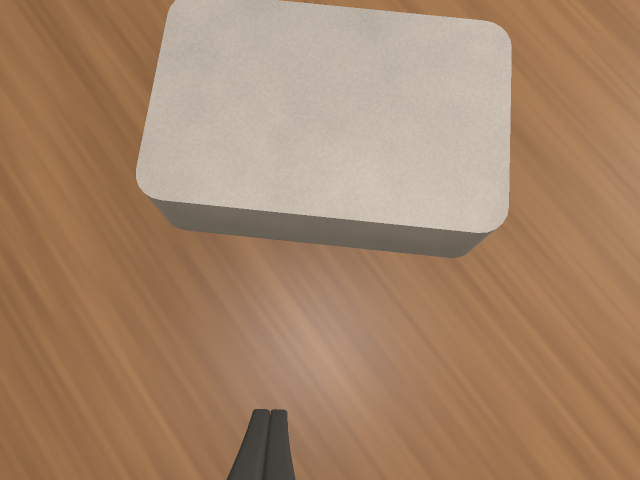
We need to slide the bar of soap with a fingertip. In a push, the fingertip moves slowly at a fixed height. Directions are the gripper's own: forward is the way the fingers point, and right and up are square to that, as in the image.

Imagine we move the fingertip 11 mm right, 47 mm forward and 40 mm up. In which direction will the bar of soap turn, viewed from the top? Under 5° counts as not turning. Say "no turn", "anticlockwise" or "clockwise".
no turn
